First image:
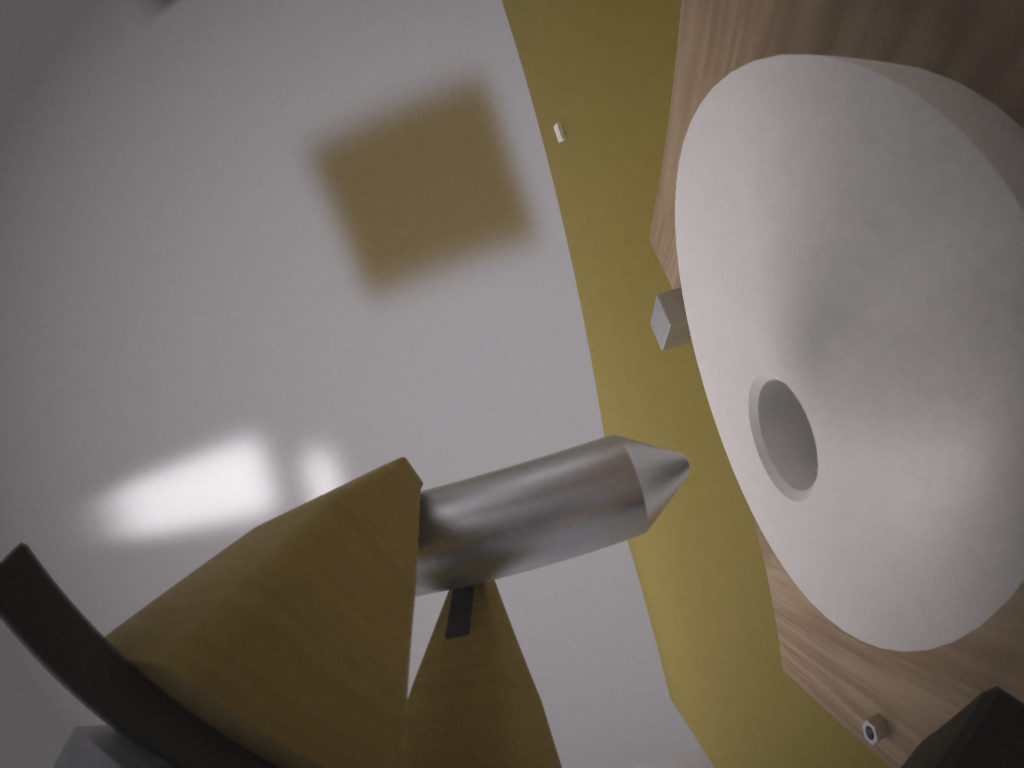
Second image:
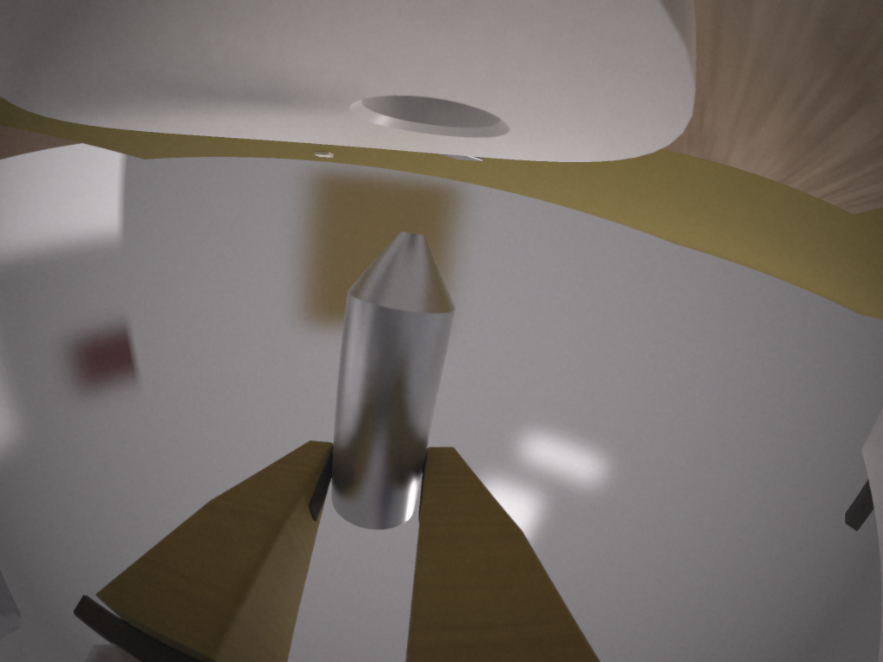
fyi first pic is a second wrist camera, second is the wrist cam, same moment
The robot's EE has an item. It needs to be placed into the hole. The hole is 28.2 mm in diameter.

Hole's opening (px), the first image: [779, 438]
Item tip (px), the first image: [684, 463]
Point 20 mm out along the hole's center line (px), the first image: [708, 466]
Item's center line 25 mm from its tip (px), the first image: [584, 498]
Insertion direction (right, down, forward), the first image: [0.95, -0.29, -0.11]
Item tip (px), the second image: [413, 233]
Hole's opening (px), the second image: [429, 119]
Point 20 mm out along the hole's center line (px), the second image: [415, 213]
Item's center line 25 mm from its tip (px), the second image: [394, 342]
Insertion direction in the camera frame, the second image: [0.14, -0.93, -0.34]
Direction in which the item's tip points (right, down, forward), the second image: [0.18, -0.95, -0.25]
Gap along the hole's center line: 24 mm
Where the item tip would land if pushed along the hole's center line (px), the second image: [429, 123]
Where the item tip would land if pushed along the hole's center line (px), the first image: [771, 430]
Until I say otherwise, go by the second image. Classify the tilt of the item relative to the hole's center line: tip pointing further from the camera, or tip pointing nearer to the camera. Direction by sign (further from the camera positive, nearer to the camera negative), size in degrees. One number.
+5
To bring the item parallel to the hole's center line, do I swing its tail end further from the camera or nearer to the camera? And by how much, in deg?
Further, 5 degrees
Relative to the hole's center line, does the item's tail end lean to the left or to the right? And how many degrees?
Left, 3 degrees
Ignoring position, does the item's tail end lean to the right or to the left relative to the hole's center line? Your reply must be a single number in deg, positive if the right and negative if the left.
-3
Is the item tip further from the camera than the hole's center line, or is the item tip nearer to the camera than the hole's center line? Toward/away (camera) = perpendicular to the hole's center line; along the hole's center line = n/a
Further
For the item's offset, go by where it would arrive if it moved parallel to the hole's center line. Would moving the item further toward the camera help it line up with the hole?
Yes
